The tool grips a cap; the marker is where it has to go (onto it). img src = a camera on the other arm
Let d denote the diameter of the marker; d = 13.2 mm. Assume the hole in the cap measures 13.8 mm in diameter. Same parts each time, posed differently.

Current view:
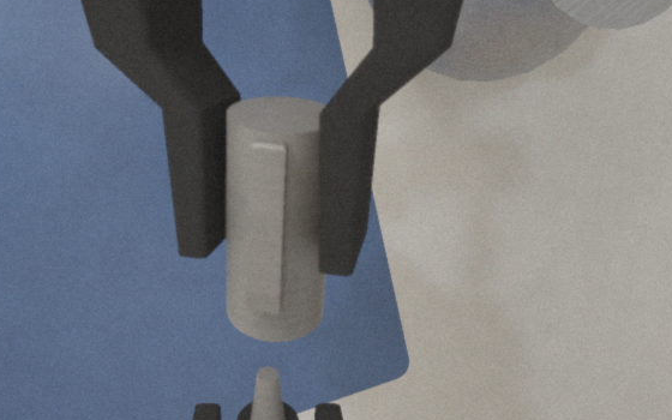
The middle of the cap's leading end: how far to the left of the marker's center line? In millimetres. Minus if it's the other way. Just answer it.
-1.2
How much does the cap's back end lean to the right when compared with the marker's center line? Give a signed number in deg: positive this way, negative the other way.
2

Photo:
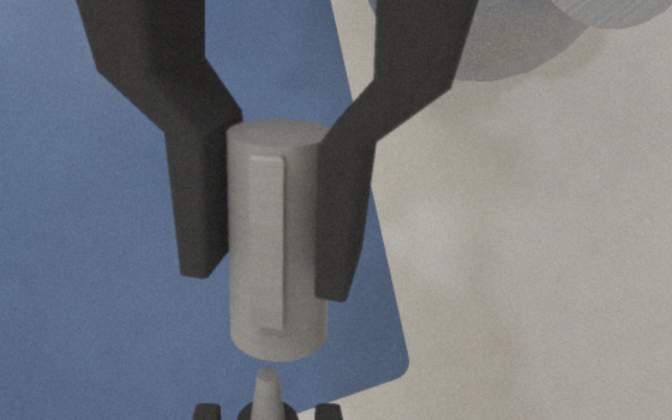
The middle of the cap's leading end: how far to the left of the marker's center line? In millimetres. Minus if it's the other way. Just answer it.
-1.9
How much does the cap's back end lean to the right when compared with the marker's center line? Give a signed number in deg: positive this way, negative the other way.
0

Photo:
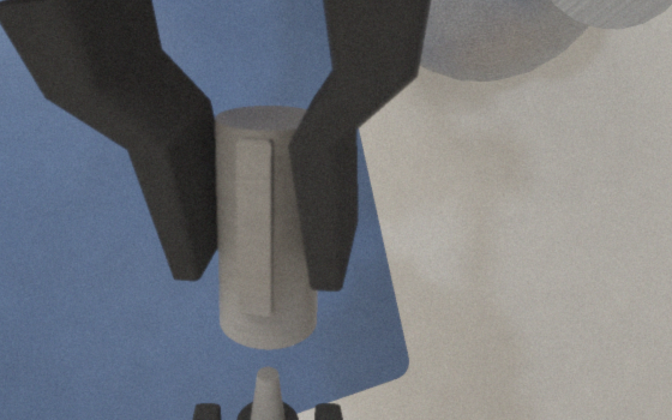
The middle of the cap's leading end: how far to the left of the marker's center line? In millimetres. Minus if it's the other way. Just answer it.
-0.1
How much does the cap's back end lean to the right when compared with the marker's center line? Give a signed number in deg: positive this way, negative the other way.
0

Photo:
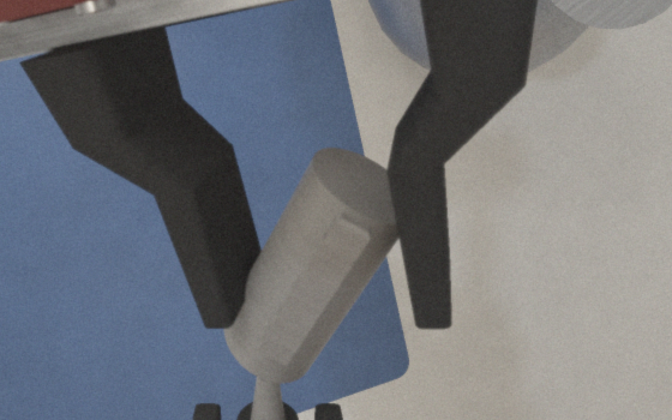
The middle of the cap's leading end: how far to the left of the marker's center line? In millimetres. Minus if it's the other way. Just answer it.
-0.1
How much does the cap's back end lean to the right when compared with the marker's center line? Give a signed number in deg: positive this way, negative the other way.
23

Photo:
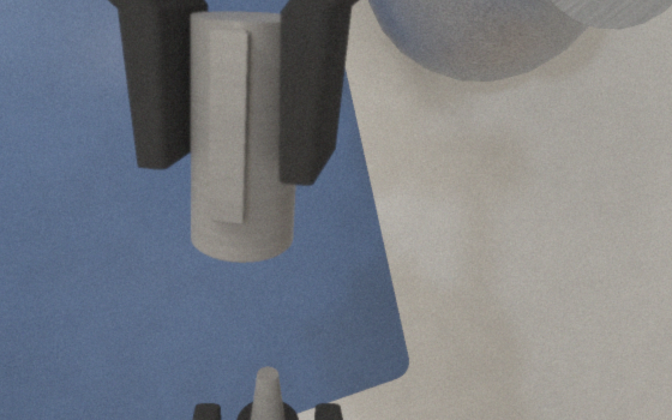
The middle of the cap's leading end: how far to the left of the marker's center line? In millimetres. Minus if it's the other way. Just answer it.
4.4
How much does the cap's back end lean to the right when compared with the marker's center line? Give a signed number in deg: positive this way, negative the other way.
2

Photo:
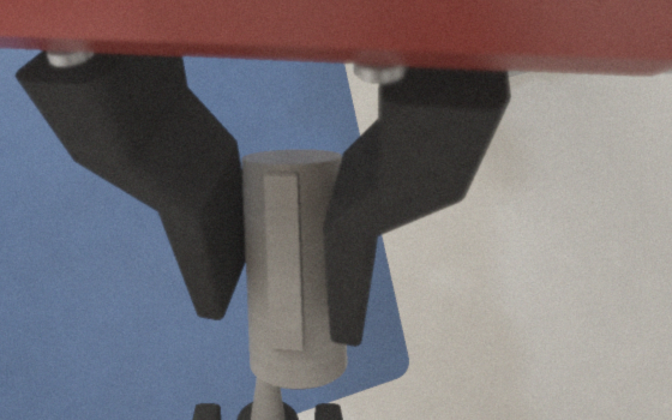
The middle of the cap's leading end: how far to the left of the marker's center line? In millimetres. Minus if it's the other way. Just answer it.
-5.5
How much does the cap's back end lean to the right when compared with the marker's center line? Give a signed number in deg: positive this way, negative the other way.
-2

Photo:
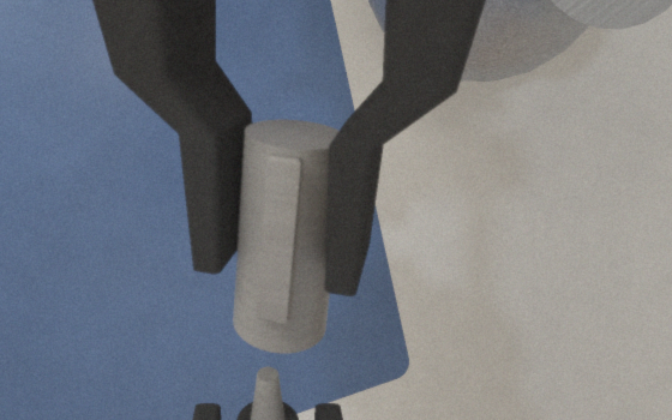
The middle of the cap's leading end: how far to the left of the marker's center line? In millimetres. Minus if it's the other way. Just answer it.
-2.1
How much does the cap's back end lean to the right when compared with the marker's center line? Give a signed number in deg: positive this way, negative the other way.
4

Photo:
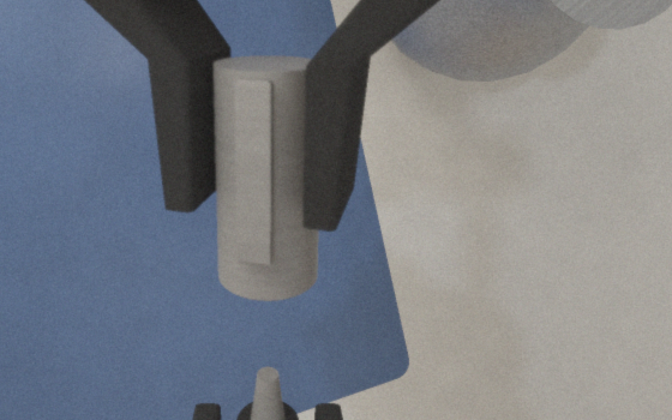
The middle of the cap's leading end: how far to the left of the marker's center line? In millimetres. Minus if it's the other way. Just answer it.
0.0
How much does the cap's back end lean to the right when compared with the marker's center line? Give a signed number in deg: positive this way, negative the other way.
0
